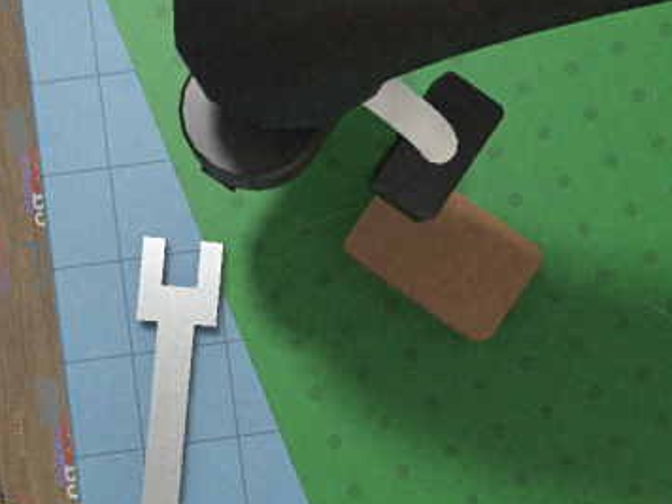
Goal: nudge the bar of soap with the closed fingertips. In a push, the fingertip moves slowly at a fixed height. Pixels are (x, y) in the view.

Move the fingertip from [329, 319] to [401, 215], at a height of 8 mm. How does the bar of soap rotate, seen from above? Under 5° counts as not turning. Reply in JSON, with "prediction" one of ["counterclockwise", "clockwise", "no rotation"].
{"prediction": "clockwise"}
